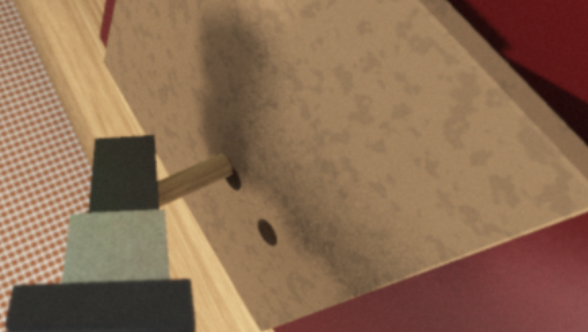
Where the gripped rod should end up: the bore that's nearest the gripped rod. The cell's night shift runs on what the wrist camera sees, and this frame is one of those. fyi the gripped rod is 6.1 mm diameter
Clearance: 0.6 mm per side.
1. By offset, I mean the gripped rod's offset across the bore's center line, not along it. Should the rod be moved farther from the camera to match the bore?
Yes
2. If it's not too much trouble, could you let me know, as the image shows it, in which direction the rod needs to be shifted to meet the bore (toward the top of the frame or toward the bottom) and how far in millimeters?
Toward the bottom of the frame, 4 mm
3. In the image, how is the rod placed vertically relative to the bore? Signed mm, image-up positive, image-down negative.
+4 mm
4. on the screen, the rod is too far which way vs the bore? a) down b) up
b
